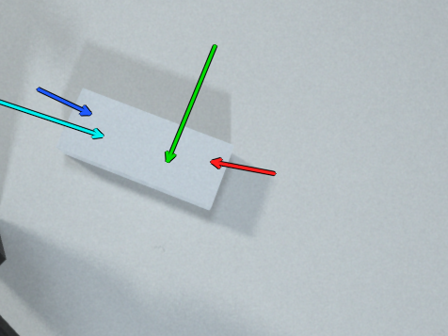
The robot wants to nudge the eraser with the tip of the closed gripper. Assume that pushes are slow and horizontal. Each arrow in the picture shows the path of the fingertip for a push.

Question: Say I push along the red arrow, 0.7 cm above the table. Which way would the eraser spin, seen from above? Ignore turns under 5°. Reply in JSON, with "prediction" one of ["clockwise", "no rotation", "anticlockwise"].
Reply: {"prediction": "no rotation"}
